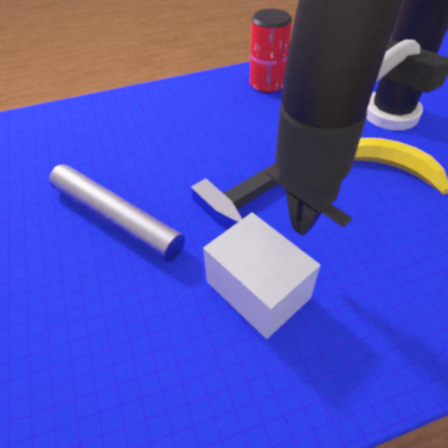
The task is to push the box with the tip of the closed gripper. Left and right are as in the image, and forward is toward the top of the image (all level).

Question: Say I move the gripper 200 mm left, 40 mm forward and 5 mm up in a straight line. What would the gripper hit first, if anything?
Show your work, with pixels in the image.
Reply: Path of the gripper's tip: (299, 231) to (125, 205)
Height above the table: 54 mm to 59 mm
After 36 mm, a finger hits the box at (261, 220).
Answer: The box
